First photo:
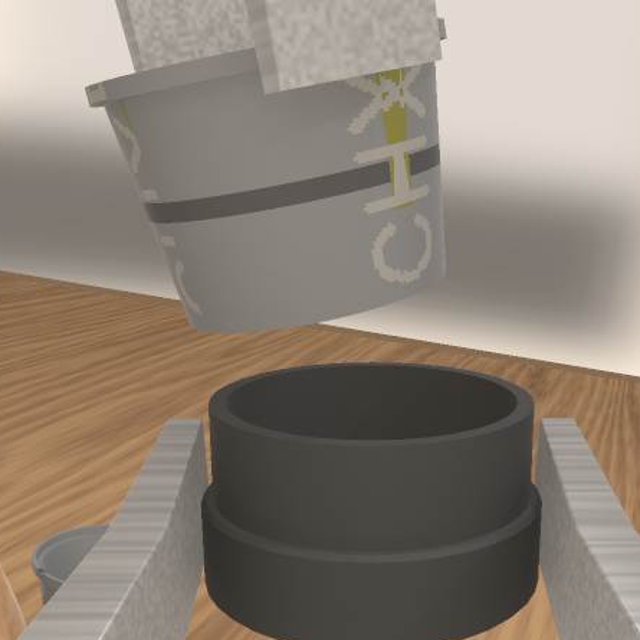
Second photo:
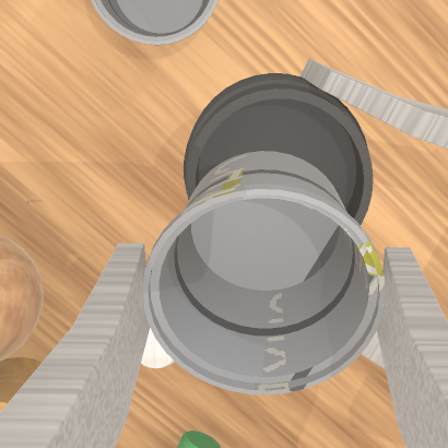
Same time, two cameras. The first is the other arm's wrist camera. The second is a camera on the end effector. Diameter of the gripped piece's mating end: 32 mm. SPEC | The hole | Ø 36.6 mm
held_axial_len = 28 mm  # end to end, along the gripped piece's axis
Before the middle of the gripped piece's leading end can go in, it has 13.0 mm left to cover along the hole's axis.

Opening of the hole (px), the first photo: [372, 397]
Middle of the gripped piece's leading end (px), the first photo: [318, 293]
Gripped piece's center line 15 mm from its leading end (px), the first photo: [291, 170]
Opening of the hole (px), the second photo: [280, 183]
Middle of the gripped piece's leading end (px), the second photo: [265, 225]
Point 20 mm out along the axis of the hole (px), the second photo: [285, 206]
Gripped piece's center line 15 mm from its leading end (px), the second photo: [264, 261]
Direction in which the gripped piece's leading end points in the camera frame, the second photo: [-0.02, -0.47, 0.88]
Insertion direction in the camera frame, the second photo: [-0.06, -0.29, 0.95]
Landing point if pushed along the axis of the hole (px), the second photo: [263, 209]
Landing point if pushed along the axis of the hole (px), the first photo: [319, 396]
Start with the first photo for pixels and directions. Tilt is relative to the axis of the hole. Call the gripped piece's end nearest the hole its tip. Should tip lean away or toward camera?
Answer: toward
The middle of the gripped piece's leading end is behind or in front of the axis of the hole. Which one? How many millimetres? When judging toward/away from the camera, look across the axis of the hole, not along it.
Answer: 0.8 mm behind
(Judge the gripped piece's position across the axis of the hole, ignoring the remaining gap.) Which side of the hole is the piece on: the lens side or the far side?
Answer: the far side
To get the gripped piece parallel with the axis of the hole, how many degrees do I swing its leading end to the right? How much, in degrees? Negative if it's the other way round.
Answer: -11
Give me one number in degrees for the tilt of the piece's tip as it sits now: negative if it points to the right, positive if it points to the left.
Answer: -11°
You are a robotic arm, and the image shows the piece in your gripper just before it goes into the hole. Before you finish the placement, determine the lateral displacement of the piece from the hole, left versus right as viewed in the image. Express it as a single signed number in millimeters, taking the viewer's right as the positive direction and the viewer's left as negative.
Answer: -6.6 mm
